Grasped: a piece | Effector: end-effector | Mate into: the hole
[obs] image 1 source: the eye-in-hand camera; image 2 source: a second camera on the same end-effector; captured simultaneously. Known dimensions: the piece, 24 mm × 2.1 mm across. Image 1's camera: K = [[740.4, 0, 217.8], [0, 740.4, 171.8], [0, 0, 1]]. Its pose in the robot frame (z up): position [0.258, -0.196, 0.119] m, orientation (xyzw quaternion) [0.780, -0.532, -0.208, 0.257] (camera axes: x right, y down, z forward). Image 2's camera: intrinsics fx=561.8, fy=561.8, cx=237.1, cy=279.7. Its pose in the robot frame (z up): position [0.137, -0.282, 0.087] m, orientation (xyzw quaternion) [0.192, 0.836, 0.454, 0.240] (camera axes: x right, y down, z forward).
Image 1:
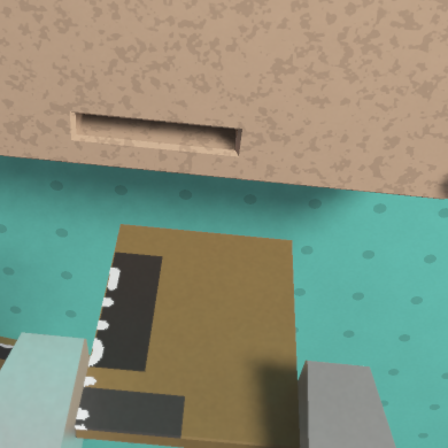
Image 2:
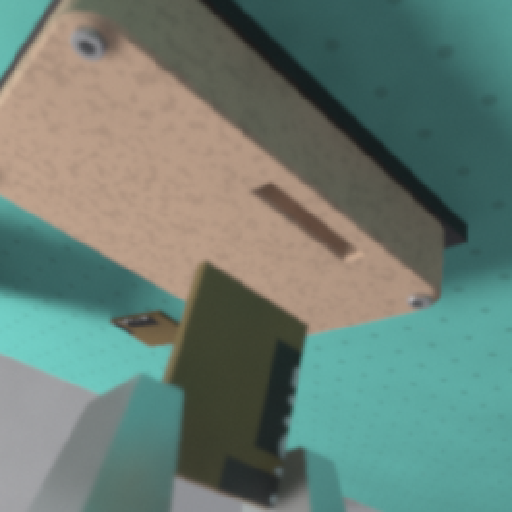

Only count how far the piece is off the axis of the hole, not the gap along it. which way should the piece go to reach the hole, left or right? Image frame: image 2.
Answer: right
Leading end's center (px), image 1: (205, 236)
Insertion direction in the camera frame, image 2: [0.23, -0.85, 0.47]
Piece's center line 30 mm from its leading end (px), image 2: (213, 474)
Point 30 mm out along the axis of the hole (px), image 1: (128, 268)
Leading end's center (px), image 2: (256, 294)
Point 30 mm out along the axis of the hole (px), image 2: (281, 365)
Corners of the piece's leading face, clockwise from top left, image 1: (120, 223), (292, 239), (289, 250), (120, 233)
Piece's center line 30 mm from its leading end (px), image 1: (188, 426)
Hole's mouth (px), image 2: (310, 225)
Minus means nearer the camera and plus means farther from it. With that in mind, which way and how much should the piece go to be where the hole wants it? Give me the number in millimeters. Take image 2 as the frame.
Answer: +7.0 mm
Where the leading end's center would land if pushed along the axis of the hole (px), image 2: (280, 196)
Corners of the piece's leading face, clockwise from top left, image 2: (198, 262), (206, 258), (309, 324), (300, 326)
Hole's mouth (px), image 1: (155, 134)
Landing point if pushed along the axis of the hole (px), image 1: (214, 146)
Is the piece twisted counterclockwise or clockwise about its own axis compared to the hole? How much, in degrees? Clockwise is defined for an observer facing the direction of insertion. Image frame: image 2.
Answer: 0°
